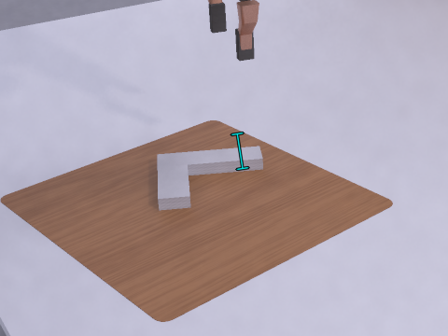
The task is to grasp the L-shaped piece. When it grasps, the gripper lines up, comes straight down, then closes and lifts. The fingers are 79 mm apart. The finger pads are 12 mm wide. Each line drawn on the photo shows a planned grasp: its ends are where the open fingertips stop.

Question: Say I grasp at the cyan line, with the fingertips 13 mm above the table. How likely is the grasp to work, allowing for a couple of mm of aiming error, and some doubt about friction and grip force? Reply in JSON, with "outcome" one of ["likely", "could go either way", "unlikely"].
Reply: {"outcome": "unlikely"}
